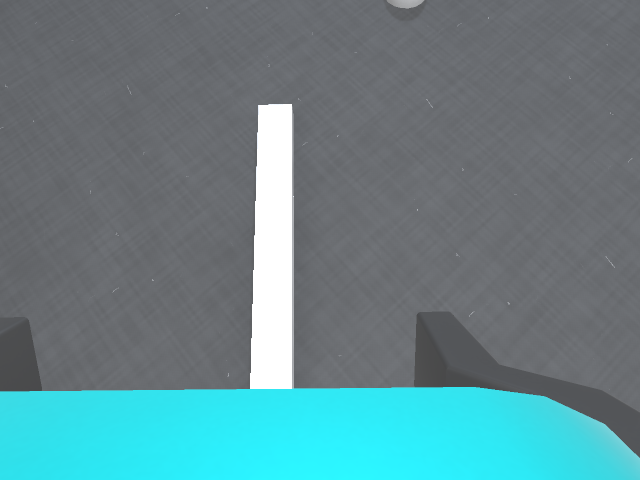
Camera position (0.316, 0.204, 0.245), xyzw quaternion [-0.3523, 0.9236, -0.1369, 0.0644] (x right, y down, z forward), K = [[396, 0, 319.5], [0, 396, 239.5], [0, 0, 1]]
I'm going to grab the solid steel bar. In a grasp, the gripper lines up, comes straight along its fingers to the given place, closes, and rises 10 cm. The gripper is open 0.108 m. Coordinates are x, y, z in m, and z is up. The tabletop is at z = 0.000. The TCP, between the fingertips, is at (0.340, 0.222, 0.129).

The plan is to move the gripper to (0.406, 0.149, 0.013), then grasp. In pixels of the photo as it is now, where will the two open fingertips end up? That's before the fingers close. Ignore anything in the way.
(196, 199) and (365, 196)

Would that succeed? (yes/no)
yes
